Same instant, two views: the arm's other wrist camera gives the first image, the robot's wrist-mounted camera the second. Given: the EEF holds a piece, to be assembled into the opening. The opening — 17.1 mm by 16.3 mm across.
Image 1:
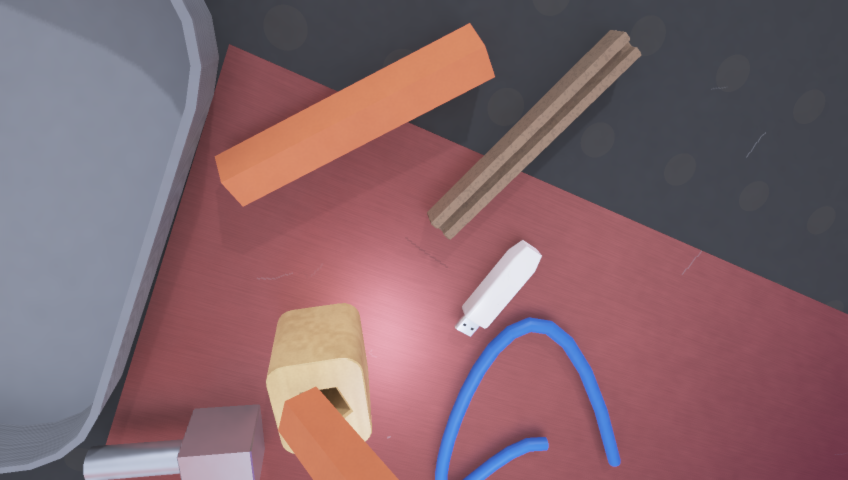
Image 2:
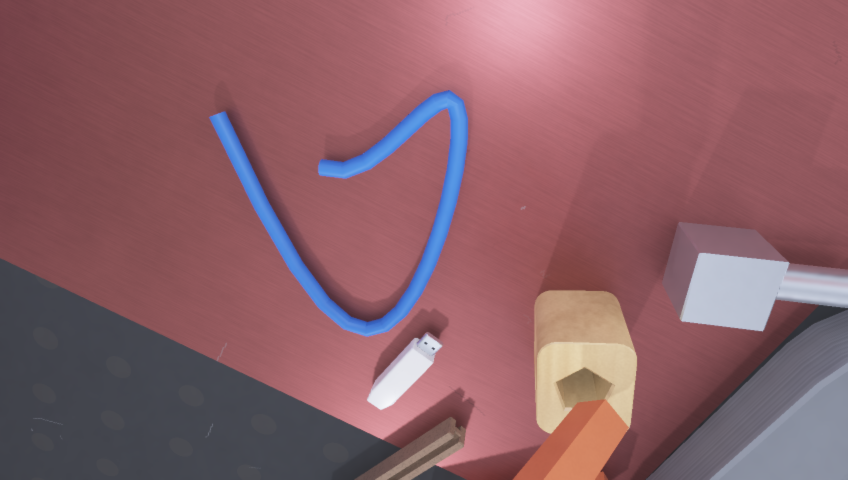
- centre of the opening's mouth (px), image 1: (322, 409)
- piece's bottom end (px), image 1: (302, 411)
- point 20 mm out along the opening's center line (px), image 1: (320, 458)
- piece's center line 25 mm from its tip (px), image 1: (345, 464)
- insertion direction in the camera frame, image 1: [-0.16, -0.42, 0.89]
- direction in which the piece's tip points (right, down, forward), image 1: [-0.64, -0.35, 0.69]
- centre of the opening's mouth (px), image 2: (583, 392)
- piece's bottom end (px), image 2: (601, 421)
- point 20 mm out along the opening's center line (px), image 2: (591, 439)
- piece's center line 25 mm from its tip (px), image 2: (564, 471)
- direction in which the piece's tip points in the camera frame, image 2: [0.63, -0.29, 0.72]
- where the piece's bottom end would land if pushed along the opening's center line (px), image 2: (598, 407)
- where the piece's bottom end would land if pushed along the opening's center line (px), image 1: (303, 397)

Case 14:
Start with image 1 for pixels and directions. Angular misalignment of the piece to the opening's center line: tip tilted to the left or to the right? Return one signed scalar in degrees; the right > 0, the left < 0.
-31

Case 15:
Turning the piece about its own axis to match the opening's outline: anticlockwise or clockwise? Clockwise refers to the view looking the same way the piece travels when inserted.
anticlockwise

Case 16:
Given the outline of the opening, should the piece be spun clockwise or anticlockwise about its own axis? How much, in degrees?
anticlockwise, 5°

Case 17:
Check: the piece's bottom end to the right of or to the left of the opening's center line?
left

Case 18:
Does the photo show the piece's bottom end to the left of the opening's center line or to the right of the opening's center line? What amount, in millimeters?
left, 6 mm

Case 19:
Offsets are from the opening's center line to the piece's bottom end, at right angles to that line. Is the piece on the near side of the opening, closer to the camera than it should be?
Yes

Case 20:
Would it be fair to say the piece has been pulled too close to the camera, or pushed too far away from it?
pulled

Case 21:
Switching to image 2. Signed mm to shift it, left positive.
4 mm

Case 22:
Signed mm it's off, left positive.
-4 mm
